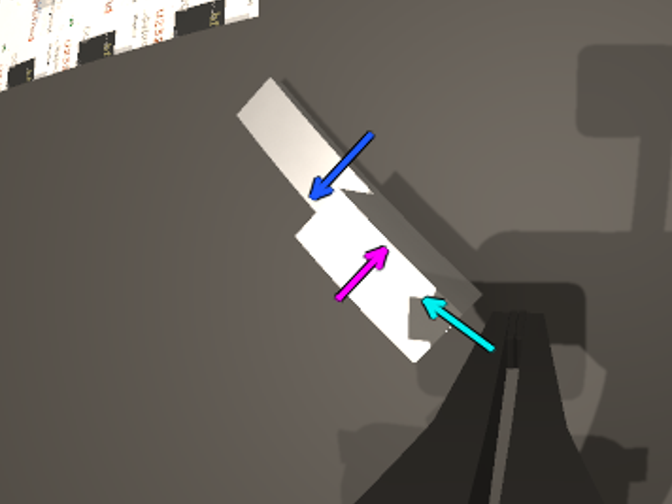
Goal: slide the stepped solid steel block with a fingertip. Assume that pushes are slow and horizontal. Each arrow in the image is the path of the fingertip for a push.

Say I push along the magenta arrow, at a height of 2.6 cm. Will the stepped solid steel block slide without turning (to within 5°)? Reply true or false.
false
